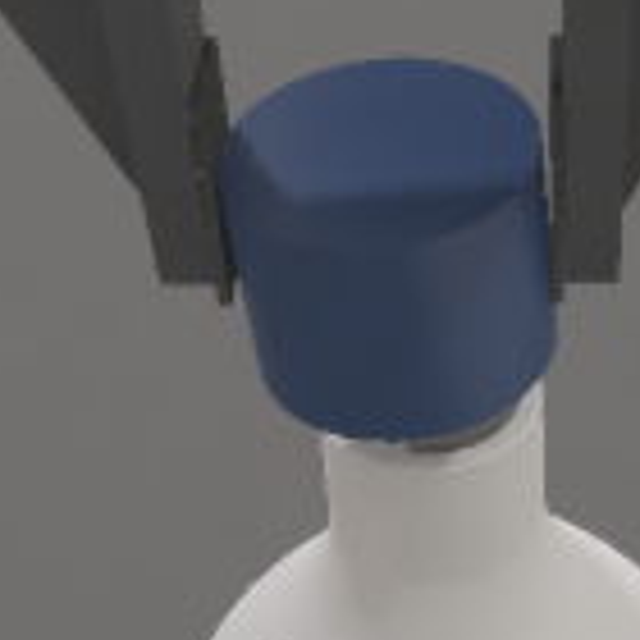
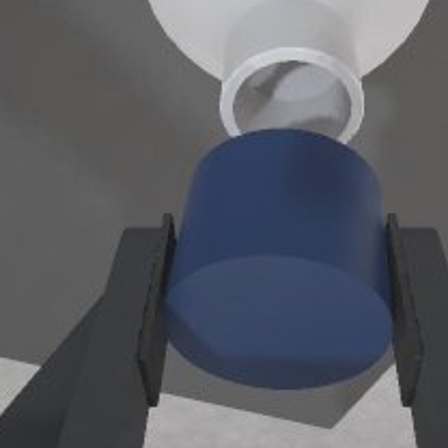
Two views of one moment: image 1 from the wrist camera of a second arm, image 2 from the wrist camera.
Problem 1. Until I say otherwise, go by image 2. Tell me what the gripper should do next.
Swing the held lid's back end 3.2° right, pivoting on its leading end. Shift the held lid 1.2 mm right and 6.7 mm toward the camera. Then push it straight on.
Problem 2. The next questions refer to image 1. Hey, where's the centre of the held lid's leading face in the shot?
(408, 339)
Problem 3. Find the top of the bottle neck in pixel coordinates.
(430, 392)
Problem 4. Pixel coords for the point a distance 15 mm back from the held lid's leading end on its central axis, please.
(388, 207)
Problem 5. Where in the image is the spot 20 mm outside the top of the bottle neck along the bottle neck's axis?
(419, 224)
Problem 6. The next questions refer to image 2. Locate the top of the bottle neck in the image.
(292, 110)
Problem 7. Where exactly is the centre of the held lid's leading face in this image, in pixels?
(285, 200)
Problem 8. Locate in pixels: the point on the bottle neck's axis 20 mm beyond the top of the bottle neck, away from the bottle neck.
(294, 206)
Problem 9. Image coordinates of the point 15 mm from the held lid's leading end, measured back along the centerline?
(279, 287)
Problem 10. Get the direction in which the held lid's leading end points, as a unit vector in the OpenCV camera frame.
[0.06, -0.64, 0.77]
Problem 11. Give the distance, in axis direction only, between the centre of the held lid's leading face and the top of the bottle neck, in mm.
12.1
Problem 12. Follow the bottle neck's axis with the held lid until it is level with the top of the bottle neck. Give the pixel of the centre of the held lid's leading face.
(284, 145)
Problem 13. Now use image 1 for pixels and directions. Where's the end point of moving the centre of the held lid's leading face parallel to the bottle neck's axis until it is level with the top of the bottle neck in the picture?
(415, 439)
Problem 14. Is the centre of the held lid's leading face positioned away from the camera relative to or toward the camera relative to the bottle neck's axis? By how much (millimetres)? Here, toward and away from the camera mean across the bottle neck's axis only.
6.6 mm toward
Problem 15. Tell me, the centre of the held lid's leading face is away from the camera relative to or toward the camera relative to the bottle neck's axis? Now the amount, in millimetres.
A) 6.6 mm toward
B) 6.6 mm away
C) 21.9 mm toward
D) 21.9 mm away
A
